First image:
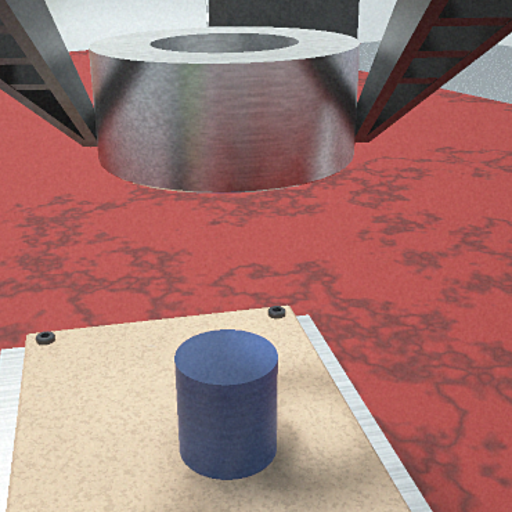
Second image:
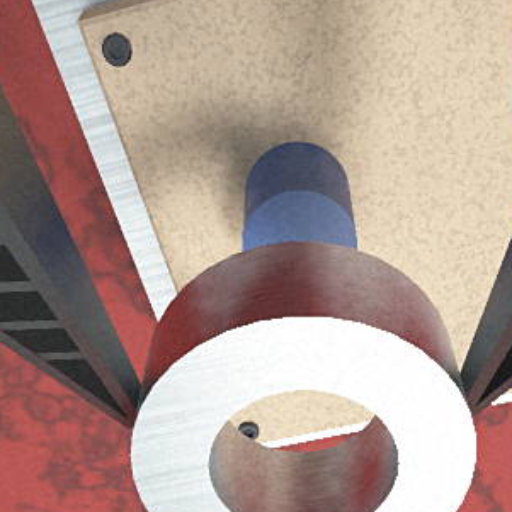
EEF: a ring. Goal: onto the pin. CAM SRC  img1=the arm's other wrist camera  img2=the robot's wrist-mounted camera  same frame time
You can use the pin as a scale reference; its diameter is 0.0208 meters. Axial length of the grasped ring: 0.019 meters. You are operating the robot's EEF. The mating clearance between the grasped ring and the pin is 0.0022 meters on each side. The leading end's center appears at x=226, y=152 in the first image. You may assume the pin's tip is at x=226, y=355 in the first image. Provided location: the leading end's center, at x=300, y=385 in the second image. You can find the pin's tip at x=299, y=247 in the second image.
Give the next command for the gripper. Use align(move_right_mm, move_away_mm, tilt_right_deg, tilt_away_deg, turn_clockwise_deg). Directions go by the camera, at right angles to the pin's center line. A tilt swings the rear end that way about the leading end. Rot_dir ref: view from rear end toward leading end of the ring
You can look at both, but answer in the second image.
align(0.8, -1.4, 0, 0, 0)
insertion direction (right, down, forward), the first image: [0.02, 0.92, 0.39]
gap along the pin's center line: 42 mm
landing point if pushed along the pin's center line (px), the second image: x=295, y=254
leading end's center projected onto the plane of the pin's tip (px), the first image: x=229, y=351
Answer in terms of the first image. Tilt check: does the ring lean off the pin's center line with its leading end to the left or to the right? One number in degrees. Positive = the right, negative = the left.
0
